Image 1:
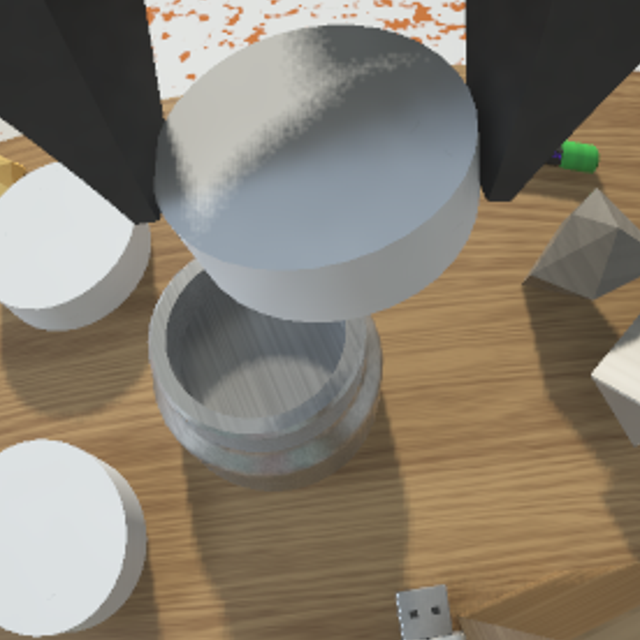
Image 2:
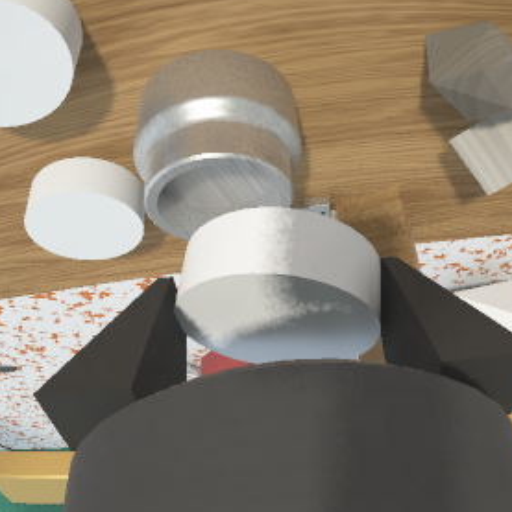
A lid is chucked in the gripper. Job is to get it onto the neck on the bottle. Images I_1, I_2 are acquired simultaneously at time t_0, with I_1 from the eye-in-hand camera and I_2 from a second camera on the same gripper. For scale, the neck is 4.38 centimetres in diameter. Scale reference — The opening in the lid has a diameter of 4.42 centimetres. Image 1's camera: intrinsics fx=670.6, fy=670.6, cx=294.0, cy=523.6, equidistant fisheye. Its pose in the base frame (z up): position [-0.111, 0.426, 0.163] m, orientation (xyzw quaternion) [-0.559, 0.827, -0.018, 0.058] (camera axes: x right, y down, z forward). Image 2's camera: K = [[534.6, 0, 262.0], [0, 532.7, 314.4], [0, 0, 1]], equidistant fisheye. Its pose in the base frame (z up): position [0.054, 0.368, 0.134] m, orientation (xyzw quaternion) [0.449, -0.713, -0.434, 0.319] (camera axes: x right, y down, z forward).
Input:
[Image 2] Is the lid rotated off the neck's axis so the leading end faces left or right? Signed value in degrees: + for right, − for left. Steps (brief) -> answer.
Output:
Leading end at (282, 267)
10 mm back along its center line: (279, 303)
If it were straight, that would be at (286, 304)
The difference has a component of 7.3 px left
At about 4.27 px/mm, that's 7.3 / 4.27 = 1.7 mm
Its back end leans asin(1.7 / 10) = 10° that way, so its leading end points right
Answer: 10
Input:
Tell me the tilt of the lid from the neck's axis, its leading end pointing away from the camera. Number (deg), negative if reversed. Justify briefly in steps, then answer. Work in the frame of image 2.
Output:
If it were straight, the lid would be seen about 60° from end-on
It's seen about 58° from end-on
Its back end leans 60 - 58 = 2° closer to the camera, so its leading end points farther from the camera
Answer: 2
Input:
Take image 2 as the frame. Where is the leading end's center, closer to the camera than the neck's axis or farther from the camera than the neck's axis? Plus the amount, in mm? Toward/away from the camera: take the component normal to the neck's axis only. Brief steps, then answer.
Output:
Image 2: leading end at (282, 267), neck at (219, 205)
Image 1: leading end at (330, 193), neck at (254, 330)
Let g be the gap along the axis, d the offset away from image 2's camera, and s the offset to the right in image 2
s ≈ 15.8 mm
In image 2 it looks 15.6 mm out along the axis: 0.8 g + 0.6 d - 0.04 s = 15.6
In image 1 it looks 17.4 mm out along the axis: 0.4 g - 0.86 d - 0.31 s = 17.4
Solving: g = 29.5 mm, d = -12.2 mm
Answer: 12.2 mm closer
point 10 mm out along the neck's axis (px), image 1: (246, 310)
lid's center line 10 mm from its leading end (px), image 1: (317, 156)
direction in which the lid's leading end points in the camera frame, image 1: [0.25, 0.14, 0.96]
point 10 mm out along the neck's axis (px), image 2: (219, 233)
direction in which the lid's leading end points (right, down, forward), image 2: [0.11, -0.88, 0.45]
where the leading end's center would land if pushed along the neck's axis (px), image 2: (273, 174)
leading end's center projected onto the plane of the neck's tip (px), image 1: (334, 273)
